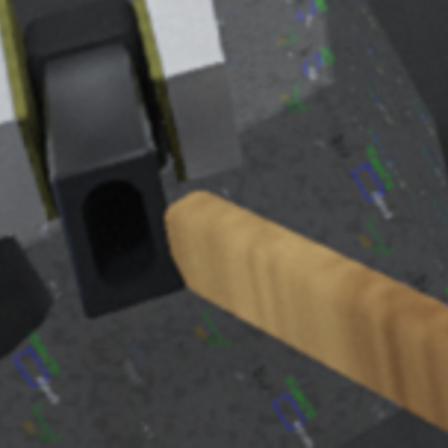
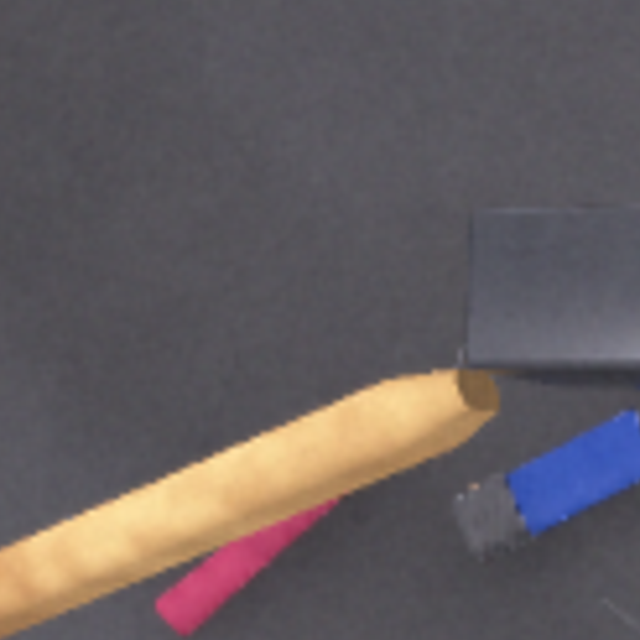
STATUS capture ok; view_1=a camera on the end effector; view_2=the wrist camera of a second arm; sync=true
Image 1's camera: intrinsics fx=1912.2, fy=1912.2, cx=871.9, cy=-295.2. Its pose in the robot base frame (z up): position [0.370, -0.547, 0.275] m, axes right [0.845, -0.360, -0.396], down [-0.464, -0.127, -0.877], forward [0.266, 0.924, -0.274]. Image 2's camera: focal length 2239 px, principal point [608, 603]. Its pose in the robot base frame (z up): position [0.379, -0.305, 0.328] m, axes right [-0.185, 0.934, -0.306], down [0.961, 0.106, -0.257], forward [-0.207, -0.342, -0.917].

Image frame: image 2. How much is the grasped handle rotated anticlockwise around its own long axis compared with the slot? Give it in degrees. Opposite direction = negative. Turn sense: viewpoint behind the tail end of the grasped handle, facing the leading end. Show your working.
Across its leading end, its midline runs from [471, 370] to [485, 410]
Matched to the slot, that would run from [471, 370] to [484, 410]
So it's rolled about 2° clockwise
=> -2
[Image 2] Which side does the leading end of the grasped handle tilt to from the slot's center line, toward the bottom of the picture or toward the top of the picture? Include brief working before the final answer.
Leading end at [478, 390]
30 mm back along its center line: [96, 554]
If it were straight, that would be at [69, 385]
The difference has a component of 168.3 px toward the bottom of the picture
At about 14.98 px/mm, that's 168.3 / 14.98 = 11.2 mm
Its tail end leans asin(11.2 / 30) = 22° that way, so its leading end points toward the top of the picture
=> Up
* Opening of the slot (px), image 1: [119, 235]
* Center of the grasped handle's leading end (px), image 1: [181, 232]
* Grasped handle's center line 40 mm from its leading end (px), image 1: [417, 352]
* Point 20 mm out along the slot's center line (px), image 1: [134, 322]
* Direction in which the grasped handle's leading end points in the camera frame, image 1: [-0.73, -0.06, 0.69]
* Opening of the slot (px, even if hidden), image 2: [516, 302]
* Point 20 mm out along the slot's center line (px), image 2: [231, 303]
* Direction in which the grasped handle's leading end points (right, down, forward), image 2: [0.87, -0.33, -0.36]
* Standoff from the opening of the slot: 2.6 mm
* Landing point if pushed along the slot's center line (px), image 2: [516, 391]
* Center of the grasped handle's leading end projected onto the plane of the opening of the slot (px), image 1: [179, 222]
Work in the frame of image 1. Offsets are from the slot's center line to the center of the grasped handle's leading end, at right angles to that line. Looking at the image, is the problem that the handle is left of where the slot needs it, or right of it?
It's right of it.
